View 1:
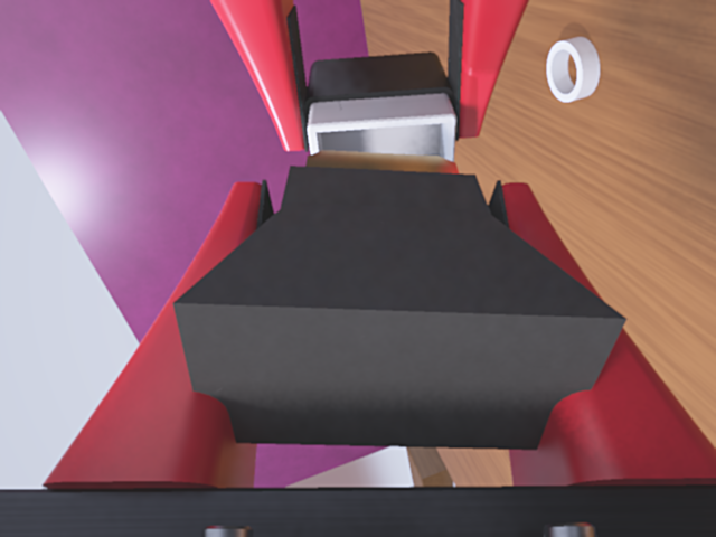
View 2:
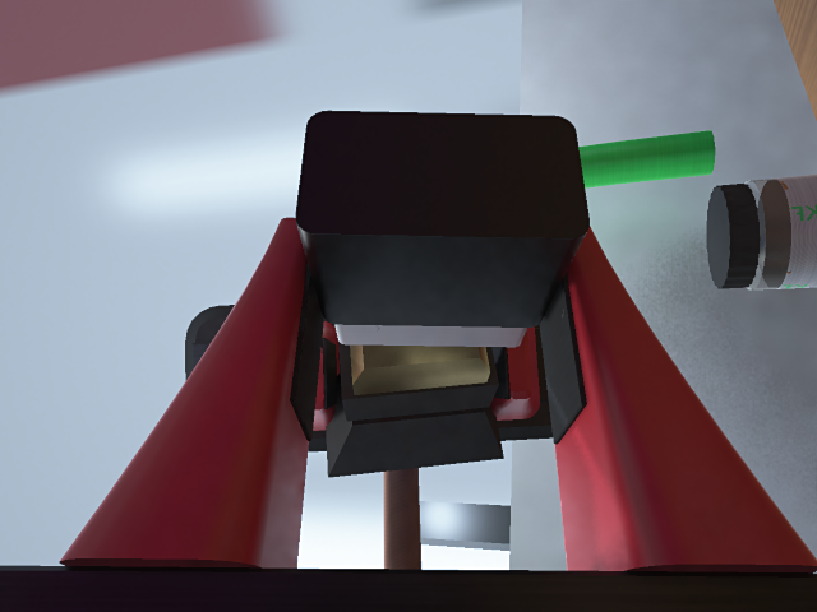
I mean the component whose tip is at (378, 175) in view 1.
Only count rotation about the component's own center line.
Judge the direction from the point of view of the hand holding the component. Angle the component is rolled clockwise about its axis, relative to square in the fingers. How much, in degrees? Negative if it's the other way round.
3
